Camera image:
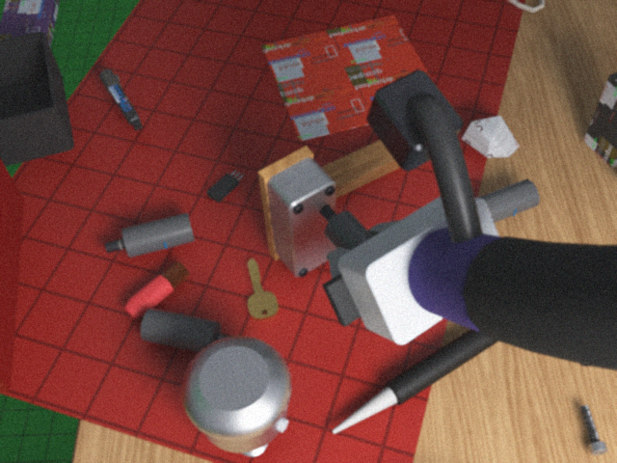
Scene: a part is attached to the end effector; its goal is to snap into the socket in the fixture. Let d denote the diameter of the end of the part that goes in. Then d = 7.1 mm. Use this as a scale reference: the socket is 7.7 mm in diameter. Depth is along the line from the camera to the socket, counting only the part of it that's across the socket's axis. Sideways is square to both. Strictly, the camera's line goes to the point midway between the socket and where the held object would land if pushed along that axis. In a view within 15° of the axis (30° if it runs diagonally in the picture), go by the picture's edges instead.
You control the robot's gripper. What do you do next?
It's lined up and straight, so guide it straight in.
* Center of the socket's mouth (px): x=324, y=209
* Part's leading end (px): x=324, y=209
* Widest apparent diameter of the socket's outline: 13 px
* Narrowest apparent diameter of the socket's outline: 7 px
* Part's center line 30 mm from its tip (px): x=355, y=242
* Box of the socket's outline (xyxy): [319, 204, 330, 214]
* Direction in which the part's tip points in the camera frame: [-0.57, -0.65, 0.50]
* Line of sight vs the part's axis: 60°
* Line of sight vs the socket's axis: 60°
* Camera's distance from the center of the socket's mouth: 43.2 cm
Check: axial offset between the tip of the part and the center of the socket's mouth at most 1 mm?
Yes
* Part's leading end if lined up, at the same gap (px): x=324, y=209
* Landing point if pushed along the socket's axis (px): x=324, y=209
